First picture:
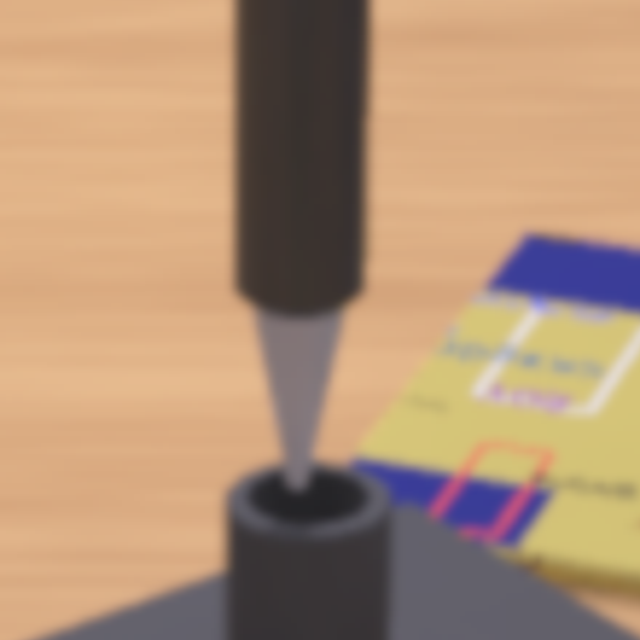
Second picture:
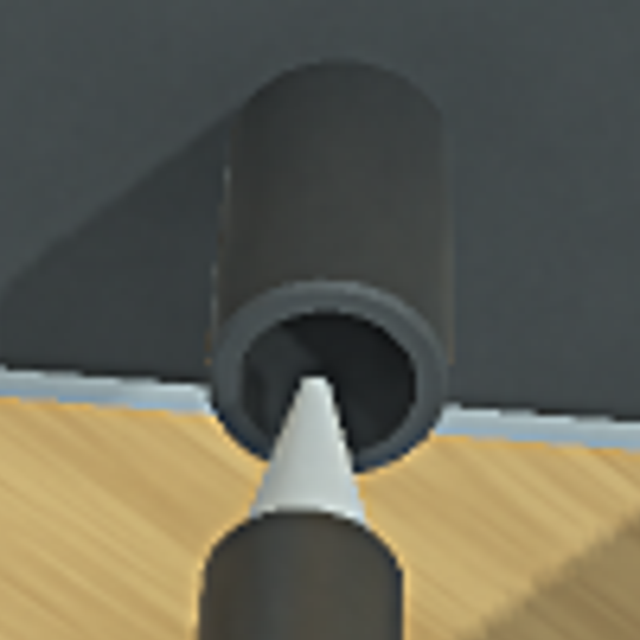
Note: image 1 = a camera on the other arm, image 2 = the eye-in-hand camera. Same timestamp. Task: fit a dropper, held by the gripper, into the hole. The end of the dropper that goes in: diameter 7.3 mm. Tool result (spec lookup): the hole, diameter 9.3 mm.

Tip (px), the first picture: [297, 483]
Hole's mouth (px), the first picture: [308, 496]
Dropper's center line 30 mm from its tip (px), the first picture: [301, 108]
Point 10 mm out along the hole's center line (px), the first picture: [309, 375]
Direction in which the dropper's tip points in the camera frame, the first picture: [0.04, 0.88, 0.47]
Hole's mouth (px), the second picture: [326, 385]
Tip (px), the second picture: [314, 387]
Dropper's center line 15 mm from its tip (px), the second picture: [303, 571]
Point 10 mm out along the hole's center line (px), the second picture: [320, 504]
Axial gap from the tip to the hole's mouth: 1.1 mm
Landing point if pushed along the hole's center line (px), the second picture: [315, 375]
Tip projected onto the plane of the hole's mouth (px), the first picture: [297, 496]
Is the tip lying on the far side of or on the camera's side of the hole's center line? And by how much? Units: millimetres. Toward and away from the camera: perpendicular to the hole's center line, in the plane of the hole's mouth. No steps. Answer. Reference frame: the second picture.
Camera's side, 0.6 mm
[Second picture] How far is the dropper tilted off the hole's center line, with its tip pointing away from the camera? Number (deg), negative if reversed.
0.0
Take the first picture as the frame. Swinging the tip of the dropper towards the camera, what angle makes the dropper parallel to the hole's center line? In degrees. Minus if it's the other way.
0.0
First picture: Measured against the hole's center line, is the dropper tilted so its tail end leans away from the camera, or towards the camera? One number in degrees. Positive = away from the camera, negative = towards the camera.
0.0
